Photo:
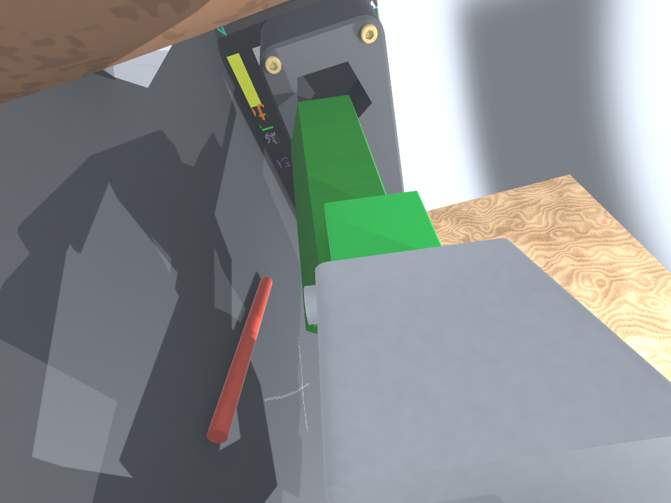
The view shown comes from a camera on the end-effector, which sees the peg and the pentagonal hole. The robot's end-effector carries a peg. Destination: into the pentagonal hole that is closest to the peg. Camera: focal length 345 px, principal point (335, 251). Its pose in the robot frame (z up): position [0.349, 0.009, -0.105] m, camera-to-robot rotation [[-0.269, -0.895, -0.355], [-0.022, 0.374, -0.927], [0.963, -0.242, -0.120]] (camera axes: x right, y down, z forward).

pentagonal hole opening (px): (331, 102)
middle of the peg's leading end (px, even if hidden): (326, 129)
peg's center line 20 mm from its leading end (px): (333, 159)
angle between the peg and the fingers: 5 deg
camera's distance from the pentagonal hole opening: 14.7 cm
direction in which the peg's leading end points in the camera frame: [-0.13, -0.73, 0.67]
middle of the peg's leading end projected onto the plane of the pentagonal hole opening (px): (323, 112)
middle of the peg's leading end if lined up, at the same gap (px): (335, 119)
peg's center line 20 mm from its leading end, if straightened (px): (332, 162)
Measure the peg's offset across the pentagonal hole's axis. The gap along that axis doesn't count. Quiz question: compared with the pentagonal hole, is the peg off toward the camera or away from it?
Away from it
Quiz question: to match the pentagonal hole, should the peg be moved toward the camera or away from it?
Toward it
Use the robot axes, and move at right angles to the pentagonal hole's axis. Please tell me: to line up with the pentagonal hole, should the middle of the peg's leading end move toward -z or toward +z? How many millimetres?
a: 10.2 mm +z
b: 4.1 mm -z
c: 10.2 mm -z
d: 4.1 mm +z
d
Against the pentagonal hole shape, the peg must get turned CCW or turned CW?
CCW
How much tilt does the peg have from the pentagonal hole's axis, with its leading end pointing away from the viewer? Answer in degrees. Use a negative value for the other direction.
4
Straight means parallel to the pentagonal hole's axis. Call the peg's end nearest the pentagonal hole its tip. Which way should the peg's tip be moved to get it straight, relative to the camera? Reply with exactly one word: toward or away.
toward
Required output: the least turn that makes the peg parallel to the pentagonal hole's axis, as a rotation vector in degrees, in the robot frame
[-1, -1, 3]
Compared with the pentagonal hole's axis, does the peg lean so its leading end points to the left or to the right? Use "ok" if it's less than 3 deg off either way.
ok
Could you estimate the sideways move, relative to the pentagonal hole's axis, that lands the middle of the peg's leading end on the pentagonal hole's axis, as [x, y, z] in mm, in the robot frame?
[2.5, 1.5, 4.1]
